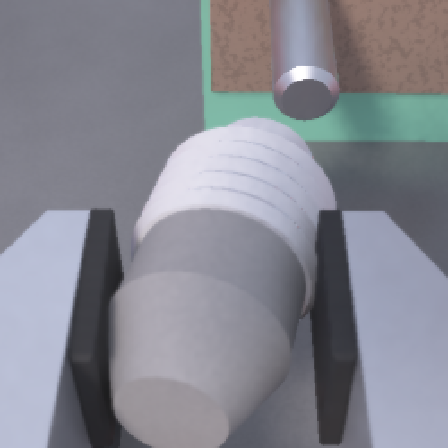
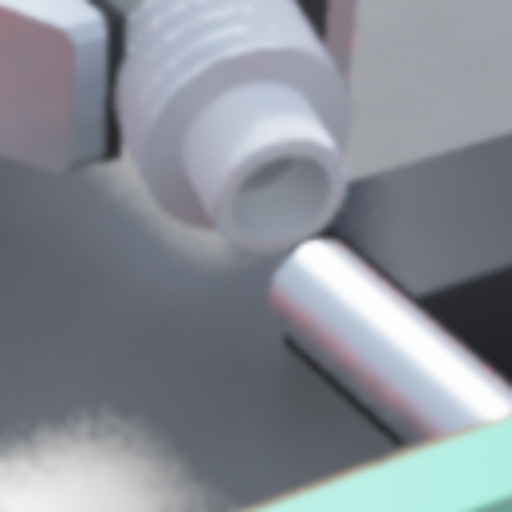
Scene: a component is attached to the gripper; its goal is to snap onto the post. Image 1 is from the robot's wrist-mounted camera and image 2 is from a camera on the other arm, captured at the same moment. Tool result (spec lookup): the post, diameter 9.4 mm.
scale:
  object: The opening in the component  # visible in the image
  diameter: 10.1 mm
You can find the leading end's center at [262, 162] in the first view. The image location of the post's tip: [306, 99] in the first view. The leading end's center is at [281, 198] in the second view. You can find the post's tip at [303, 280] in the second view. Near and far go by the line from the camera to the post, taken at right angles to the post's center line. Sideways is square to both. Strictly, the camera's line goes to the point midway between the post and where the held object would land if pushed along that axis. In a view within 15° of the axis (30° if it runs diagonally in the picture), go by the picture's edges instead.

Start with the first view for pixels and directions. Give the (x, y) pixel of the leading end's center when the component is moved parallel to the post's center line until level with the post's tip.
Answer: [260, 100]
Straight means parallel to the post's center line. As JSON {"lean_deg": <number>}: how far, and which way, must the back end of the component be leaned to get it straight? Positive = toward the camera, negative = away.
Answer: {"lean_deg": -8}
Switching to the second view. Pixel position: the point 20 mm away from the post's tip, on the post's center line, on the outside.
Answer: [185, 177]
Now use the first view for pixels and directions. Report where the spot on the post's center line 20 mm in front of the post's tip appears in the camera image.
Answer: [314, 198]
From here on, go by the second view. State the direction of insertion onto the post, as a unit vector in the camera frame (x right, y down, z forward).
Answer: [0.58, 0.57, -0.59]
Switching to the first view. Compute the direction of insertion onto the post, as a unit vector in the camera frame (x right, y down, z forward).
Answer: [-0.02, -0.76, 0.65]
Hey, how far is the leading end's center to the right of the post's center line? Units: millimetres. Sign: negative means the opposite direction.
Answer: -6
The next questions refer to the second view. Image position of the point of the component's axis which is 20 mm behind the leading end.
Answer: [211, 76]
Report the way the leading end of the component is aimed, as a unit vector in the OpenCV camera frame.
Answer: [0.37, 0.71, -0.60]
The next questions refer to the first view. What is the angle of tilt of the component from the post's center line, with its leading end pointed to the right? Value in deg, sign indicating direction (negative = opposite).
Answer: 12
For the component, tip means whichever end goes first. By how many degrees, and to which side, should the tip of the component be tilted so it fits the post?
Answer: 12° to the left
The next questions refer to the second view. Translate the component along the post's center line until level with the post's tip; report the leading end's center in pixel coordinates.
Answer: [359, 264]
